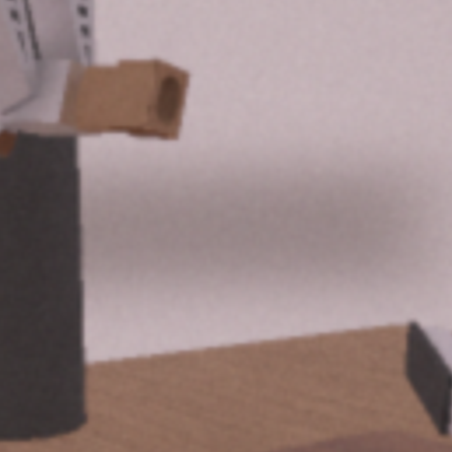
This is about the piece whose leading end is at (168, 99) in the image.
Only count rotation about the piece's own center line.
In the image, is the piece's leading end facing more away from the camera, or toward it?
Toward
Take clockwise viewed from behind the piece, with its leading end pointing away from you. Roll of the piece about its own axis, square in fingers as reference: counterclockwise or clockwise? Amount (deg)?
Counterclockwise, 8.4°
